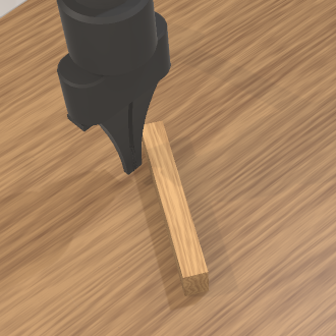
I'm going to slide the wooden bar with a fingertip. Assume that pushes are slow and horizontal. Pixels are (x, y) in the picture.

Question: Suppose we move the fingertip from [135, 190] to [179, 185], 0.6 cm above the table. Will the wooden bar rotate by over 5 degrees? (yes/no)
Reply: yes
